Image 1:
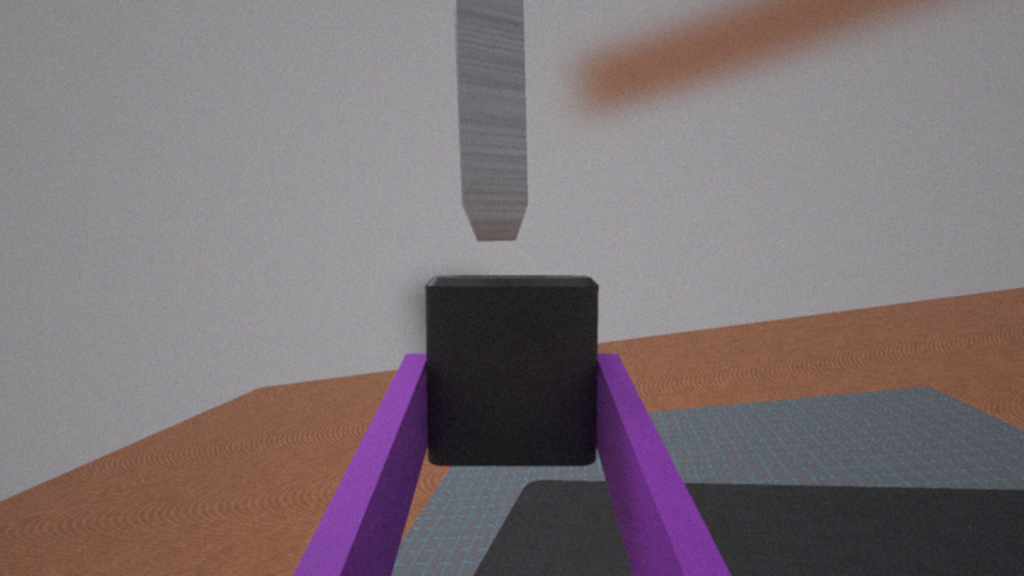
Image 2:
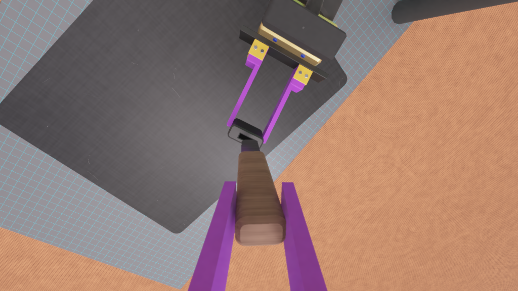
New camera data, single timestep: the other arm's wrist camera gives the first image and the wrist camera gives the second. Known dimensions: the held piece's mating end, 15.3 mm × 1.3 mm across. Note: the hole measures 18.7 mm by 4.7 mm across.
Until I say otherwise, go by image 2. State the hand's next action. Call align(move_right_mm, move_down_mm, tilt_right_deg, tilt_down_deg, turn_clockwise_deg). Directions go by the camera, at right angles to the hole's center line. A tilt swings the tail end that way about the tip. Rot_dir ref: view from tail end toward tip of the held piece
align(-1.9, 1.5, -2, 1, 27)
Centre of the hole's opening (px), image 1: (502, 276)
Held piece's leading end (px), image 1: (497, 241)
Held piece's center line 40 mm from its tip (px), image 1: (491, 49)
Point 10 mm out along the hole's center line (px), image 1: (502, 231)
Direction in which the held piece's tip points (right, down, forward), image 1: [0.03, 0.99, 0.11]
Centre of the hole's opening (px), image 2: (247, 139)
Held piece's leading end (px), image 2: (249, 140)
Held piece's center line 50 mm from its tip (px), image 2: (251, 155)
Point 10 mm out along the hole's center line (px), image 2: (247, 142)
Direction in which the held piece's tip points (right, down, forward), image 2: [-0.07, -0.26, 0.96]
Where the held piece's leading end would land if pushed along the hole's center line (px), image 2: (249, 138)
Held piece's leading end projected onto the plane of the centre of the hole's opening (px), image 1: (497, 276)
